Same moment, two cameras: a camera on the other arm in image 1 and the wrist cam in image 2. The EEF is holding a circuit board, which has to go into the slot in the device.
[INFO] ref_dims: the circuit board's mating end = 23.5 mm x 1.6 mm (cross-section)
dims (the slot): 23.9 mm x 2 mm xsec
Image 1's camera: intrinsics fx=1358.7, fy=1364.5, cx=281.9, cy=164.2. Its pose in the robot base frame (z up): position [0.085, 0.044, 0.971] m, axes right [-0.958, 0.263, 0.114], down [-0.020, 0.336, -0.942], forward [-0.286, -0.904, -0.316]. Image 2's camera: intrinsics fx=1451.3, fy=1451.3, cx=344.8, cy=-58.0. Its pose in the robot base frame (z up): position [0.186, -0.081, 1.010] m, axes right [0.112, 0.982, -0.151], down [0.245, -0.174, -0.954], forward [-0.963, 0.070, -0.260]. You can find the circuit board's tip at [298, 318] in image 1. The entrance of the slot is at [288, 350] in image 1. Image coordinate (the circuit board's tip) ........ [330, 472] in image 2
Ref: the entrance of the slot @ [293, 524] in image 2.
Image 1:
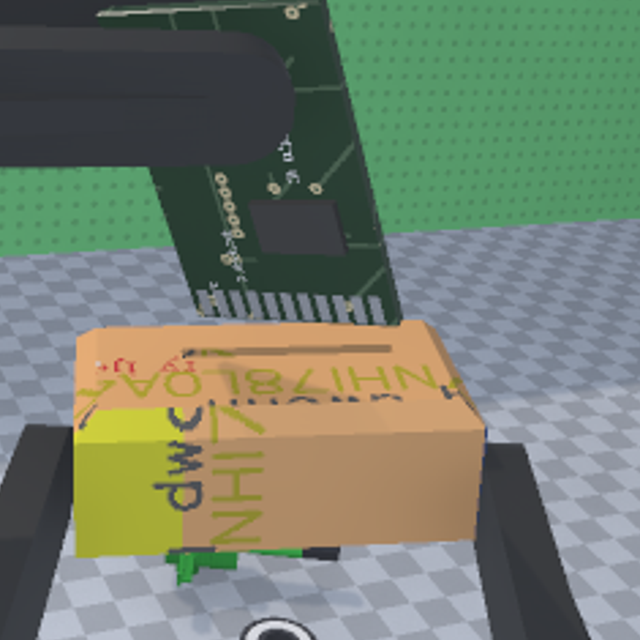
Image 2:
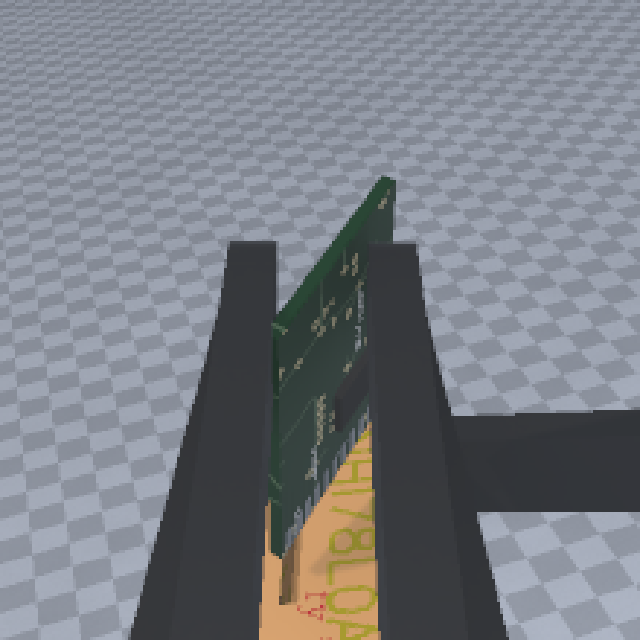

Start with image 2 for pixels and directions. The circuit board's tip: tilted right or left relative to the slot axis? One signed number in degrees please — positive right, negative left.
-6

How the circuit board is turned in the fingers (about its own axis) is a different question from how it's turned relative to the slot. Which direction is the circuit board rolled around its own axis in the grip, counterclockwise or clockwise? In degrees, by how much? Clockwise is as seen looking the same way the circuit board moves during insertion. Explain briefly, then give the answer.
Across its tip, its midline runs from [323, 469] to [336, 476]
Square in the fingers, that would run from [323, 472] to [337, 472]
So it's rolled about 30° clockwise
So: Clockwise, 30°

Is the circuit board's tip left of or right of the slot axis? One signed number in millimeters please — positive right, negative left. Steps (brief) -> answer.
Tip at [330, 472], slot at [293, 524]
Gap along the axis ≈ 6.6 mm
Pushed straight in, it lands at [338, 519]
Its miss has a component of 45.3 px right
Scale that way ≈ 8.68 px/mm
Offset = 45.3 / 8.68 = 5.2 mm
So: 5.2

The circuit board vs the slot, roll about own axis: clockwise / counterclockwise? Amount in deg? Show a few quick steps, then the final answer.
Across its tip, its midline runs from [323, 469] to [336, 476]
Matched to the slot, that would run from [323, 472] to [337, 472]
So it's rolled about 30° clockwise
So: Clockwise, 30°

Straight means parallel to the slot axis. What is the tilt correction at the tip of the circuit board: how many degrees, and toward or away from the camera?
18° toward the camera

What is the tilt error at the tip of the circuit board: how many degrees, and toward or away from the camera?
18° away from the camera

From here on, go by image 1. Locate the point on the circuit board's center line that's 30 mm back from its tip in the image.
[227, 75]

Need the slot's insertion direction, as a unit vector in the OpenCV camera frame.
[-0.04, 0.94, 0.33]

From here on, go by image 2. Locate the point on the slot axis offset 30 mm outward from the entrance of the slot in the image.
[249, 305]

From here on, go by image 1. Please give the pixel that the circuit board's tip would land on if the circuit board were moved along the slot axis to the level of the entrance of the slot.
[295, 373]
